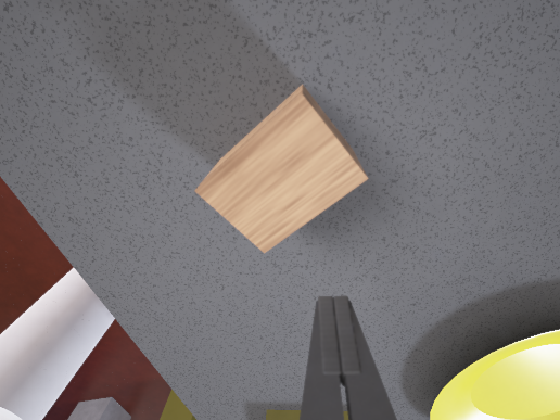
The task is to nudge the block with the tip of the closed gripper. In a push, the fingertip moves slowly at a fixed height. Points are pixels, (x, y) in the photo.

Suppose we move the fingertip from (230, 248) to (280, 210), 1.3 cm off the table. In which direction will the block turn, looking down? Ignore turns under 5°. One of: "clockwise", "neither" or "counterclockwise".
counterclockwise

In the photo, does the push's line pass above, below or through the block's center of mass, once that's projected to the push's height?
Below it

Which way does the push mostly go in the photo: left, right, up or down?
right
